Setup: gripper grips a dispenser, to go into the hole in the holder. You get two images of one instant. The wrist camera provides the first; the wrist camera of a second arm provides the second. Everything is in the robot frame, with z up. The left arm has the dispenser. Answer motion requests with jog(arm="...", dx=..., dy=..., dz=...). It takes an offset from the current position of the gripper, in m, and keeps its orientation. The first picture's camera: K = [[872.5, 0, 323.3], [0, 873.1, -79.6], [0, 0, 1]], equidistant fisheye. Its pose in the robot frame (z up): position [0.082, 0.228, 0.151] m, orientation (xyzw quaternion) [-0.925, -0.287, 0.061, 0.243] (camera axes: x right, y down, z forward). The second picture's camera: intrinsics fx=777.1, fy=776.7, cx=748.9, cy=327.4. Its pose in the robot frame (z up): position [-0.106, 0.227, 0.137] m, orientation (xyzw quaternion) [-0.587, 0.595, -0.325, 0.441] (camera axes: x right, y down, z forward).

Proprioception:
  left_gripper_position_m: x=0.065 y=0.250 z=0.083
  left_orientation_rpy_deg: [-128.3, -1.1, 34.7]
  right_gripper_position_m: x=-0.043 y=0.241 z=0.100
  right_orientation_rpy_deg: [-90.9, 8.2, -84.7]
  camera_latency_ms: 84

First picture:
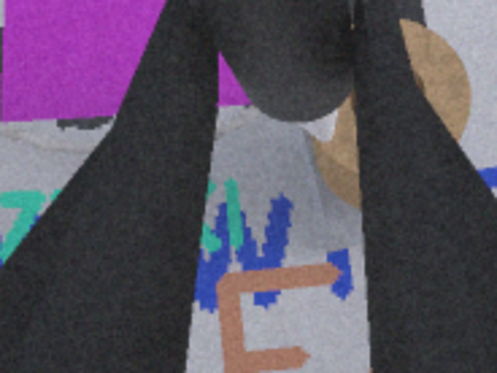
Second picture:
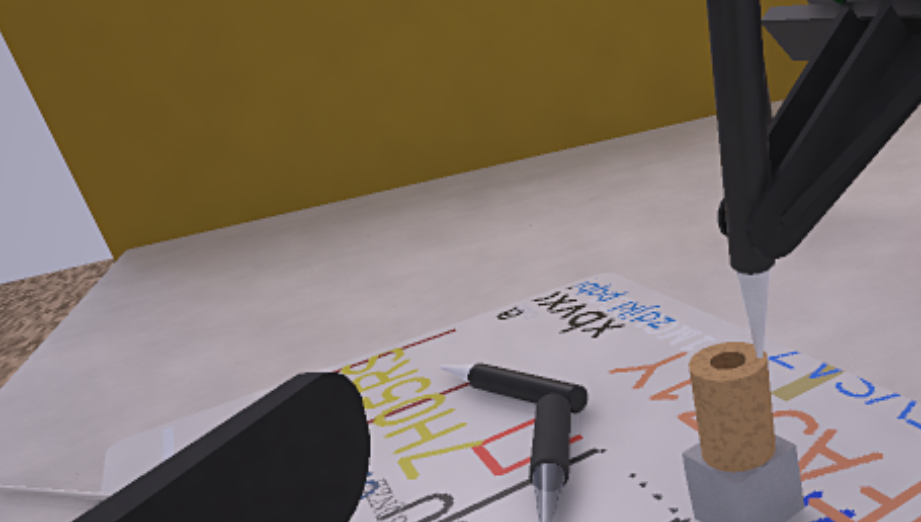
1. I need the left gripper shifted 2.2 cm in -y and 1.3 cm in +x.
jog(arm="left", dx=0.013, dy=-0.022, dz=0.000)

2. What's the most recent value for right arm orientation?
[-90.9, 8.2, -84.7]
